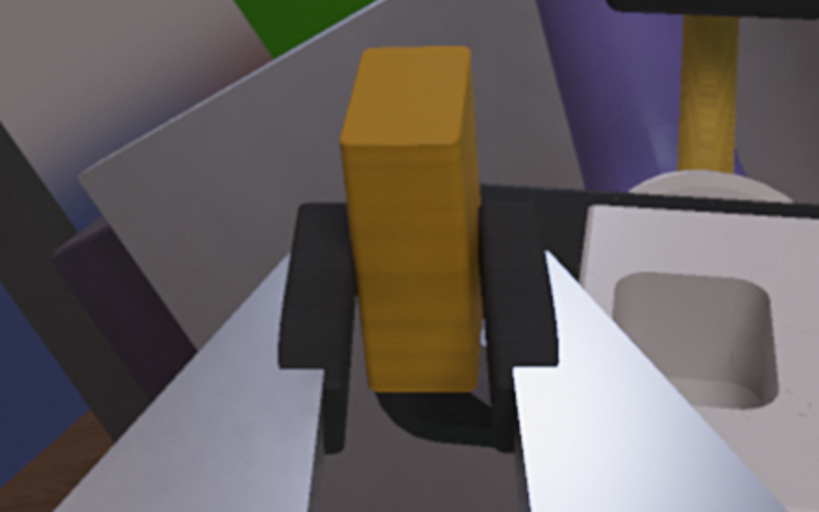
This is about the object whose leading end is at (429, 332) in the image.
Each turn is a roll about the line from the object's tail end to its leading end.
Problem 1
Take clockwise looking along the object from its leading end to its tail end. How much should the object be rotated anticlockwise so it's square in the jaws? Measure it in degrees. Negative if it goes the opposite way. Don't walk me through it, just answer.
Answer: -5.5
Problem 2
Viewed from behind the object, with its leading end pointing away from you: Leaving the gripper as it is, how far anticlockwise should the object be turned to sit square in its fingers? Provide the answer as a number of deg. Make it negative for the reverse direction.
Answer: 5.5
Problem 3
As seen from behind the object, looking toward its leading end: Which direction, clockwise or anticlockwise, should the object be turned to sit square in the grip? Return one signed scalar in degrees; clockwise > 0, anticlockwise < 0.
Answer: -5.5
